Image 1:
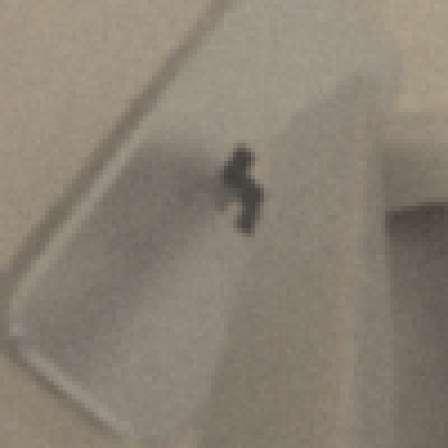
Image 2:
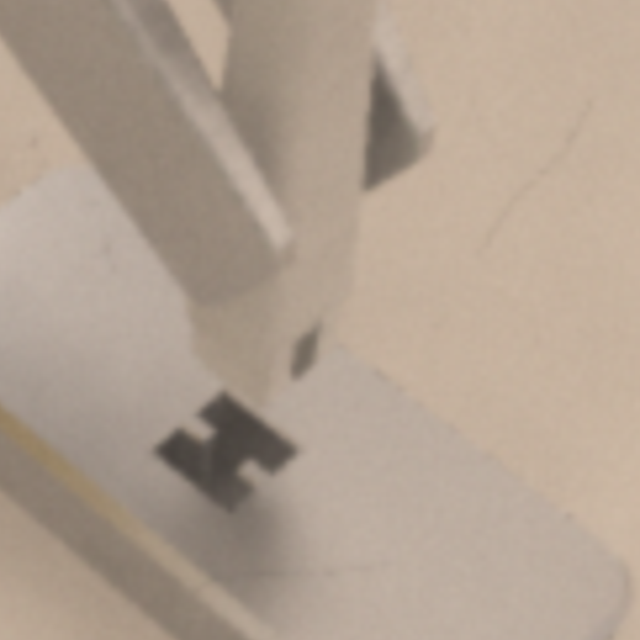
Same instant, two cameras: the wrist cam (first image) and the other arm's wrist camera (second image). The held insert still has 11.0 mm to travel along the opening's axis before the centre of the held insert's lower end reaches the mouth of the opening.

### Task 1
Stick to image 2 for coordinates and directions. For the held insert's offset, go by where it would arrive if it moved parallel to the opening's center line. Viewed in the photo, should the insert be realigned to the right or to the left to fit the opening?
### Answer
Left
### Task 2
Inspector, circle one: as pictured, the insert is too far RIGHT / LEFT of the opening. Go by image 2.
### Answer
Right
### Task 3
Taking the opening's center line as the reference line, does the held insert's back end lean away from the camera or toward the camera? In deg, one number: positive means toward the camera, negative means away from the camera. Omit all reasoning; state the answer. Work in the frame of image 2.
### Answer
-2
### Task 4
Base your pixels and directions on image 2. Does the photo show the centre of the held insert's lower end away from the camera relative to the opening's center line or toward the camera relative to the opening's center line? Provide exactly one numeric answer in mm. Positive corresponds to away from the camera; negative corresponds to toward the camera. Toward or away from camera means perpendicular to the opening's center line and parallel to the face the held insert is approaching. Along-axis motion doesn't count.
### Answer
1.6
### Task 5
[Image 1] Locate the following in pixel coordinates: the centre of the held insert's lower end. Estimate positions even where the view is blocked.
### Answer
(278, 171)
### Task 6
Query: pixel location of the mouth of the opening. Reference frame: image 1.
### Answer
(248, 191)
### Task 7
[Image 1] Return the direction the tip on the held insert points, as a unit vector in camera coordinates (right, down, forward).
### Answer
[-0.62, 0.15, 0.77]
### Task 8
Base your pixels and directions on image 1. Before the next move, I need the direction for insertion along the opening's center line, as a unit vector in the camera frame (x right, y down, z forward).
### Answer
[-0.64, 0.19, 0.74]
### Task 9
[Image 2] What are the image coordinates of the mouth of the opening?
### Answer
(226, 447)
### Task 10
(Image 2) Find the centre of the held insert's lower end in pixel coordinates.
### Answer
(260, 370)
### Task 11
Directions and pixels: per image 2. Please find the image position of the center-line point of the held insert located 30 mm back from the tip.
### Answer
(292, 112)
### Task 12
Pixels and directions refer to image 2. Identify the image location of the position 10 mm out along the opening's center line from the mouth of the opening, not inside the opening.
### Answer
(236, 385)
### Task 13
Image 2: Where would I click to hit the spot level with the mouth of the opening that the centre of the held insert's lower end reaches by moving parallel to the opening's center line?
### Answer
(248, 439)
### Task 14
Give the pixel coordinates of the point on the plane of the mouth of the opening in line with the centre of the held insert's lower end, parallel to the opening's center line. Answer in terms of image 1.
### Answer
(241, 176)
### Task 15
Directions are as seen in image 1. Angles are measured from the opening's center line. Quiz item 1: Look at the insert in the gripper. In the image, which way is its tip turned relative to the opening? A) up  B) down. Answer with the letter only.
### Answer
A
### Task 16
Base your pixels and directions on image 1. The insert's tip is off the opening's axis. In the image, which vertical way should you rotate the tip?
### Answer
Down
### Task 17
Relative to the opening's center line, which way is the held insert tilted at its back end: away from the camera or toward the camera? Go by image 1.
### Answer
Toward
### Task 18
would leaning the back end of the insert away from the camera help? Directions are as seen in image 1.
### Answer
yes
